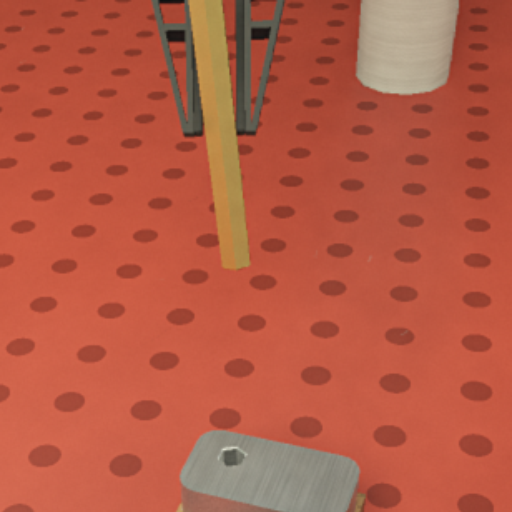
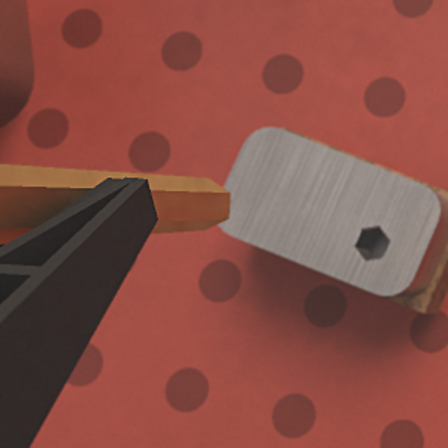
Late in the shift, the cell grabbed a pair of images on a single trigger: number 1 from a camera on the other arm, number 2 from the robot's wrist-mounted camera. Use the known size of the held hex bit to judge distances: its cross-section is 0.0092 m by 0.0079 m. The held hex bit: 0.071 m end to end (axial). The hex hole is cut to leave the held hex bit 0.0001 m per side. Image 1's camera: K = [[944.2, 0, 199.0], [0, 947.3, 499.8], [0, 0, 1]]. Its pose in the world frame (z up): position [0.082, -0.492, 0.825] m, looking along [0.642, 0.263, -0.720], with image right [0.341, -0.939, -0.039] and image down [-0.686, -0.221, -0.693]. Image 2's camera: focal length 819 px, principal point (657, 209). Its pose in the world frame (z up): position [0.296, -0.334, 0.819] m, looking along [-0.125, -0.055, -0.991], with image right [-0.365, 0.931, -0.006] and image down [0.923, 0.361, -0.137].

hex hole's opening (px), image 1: (232, 456)
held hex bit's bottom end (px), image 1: (236, 264)
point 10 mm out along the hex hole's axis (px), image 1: (231, 434)
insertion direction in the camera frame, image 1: [0.04, 0.69, 0.72]
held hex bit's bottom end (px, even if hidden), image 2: (208, 204)
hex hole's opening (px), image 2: (371, 243)
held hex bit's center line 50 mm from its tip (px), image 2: (8, 204)
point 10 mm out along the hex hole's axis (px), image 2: (357, 239)
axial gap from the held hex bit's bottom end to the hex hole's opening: 75.1 mm
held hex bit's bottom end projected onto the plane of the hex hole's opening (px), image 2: (362, 244)
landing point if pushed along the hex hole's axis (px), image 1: (238, 455)
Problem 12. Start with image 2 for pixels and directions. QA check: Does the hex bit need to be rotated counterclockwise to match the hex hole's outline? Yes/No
No
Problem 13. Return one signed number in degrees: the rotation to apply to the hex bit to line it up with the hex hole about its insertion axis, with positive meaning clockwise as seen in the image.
18
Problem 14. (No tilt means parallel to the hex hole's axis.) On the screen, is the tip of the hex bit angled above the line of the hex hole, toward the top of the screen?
Yes
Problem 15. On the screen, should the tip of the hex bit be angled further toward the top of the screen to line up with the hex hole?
No
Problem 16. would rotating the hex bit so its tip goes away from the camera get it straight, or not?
no
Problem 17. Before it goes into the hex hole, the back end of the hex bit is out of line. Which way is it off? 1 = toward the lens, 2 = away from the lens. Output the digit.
1
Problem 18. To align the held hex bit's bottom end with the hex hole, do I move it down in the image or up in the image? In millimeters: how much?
up, 0.8 mm
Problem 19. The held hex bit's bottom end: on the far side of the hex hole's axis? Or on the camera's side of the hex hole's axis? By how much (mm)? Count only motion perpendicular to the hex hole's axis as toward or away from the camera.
far side, 2.2 mm
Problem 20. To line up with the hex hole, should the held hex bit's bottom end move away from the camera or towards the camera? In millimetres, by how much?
towards, 2.2 mm
